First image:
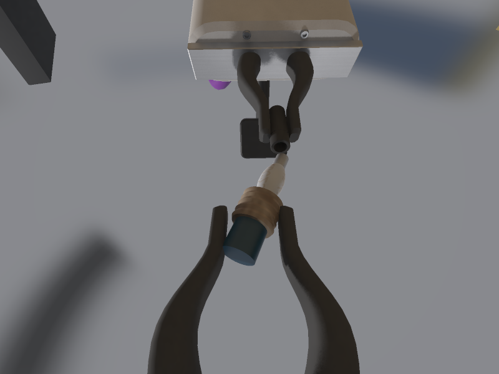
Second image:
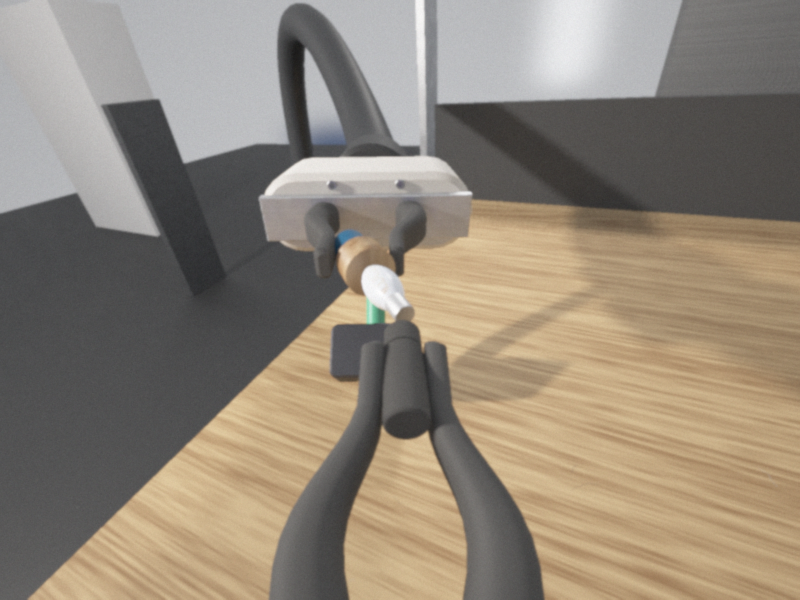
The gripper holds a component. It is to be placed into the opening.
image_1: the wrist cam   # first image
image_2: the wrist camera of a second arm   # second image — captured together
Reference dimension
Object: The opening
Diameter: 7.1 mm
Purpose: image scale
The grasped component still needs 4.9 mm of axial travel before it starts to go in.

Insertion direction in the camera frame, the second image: [0.03, 0.54, -0.84]
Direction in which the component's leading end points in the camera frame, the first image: [0.38, -0.72, 0.58]
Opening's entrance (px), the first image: [280, 147]
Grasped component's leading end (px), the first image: [282, 157]
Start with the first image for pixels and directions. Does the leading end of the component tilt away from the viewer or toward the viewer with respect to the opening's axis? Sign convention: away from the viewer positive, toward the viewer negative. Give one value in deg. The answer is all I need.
5
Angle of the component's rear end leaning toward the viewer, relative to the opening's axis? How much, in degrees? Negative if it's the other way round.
5
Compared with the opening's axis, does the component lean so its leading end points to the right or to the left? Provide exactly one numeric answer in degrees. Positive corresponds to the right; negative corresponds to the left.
21
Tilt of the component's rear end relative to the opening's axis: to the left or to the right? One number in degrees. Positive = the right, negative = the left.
-21
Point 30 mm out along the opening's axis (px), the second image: [399, 282]
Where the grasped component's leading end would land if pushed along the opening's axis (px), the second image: [406, 325]
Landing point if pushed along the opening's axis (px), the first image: [281, 151]
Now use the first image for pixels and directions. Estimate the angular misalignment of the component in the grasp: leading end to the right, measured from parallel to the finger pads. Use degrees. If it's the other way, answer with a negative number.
22
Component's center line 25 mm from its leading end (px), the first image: [266, 192]
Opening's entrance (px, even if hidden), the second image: [402, 333]
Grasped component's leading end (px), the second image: [405, 315]
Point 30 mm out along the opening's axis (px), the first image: [285, 192]
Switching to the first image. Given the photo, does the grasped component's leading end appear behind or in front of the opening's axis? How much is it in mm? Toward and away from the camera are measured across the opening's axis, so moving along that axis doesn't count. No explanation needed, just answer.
3 mm behind
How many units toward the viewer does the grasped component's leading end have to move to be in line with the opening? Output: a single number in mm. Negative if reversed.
3
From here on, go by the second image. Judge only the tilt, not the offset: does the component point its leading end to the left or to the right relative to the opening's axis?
Right
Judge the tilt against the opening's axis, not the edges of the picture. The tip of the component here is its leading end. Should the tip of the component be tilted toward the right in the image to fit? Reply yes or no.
no
